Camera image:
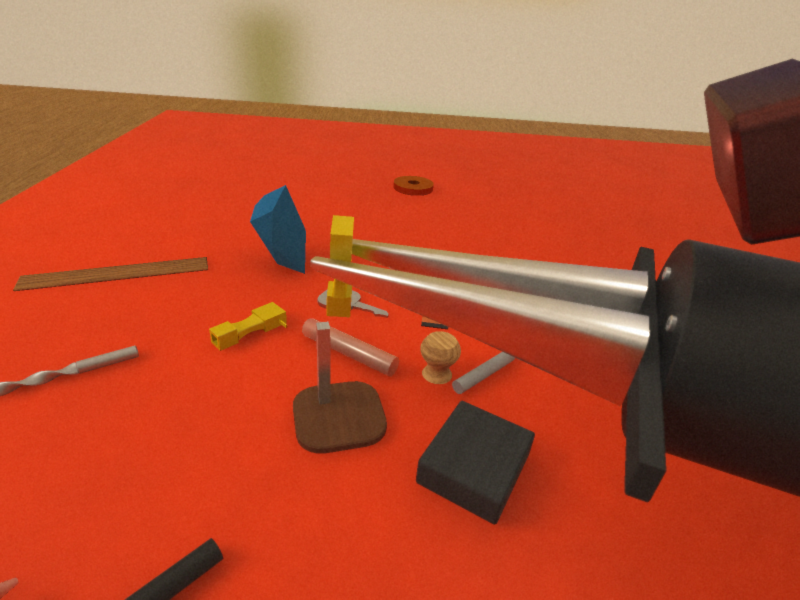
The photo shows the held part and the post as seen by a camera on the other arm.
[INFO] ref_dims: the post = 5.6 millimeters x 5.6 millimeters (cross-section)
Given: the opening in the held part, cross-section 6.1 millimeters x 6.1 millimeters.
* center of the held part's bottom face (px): (338, 309)
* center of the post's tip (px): (323, 325)
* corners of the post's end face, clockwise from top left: (316, 322), (328, 321), (330, 328), (317, 329)
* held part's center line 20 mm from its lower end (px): (340, 273)
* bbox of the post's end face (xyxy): [316, 321, 330, 329]
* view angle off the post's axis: 54 deg
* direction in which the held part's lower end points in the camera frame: [-0.11, 0.77, 0.63]
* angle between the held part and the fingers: 85 deg
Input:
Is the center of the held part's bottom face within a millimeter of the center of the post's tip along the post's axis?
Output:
no
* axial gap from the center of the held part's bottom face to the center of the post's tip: 0.0078 m
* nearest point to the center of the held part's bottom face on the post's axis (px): (322, 311)
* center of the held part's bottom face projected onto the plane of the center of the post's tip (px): (338, 323)
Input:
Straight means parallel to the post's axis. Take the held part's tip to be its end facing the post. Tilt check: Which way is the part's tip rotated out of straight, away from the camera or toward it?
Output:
The tip is rotated 7° away from the camera.
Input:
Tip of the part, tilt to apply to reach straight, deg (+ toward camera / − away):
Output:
7°
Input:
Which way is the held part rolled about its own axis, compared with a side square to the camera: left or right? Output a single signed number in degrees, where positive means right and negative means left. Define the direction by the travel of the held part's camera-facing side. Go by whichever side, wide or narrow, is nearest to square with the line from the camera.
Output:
-2
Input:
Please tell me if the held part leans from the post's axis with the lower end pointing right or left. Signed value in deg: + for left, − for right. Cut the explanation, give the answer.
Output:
2
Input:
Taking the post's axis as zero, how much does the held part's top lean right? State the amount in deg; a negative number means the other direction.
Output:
2
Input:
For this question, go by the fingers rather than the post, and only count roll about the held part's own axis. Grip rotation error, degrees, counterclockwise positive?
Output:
+26°
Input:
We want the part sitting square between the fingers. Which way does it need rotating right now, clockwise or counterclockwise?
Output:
It needs rotating clockwise, by 26°.
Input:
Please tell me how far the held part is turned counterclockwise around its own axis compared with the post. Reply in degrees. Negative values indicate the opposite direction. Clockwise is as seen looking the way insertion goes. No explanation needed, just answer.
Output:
-12
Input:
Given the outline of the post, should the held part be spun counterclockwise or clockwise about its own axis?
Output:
counterclockwise
